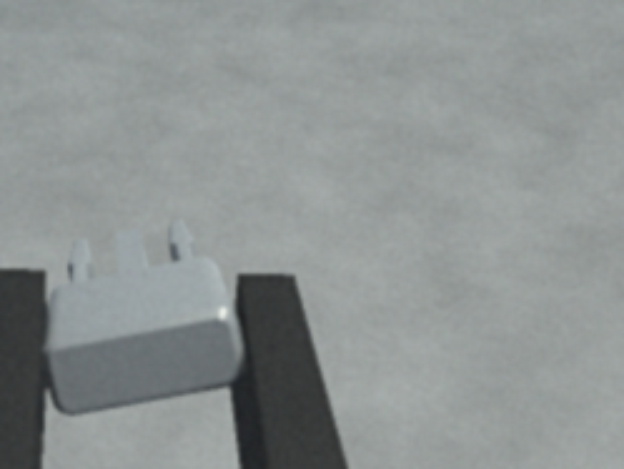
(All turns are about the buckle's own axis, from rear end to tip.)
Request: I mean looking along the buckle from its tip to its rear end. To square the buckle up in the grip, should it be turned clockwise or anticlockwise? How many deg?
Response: anticlockwise, 13°

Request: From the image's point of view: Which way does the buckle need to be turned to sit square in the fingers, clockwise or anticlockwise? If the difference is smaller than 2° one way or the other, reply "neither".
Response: clockwise

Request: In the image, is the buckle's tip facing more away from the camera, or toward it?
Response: away
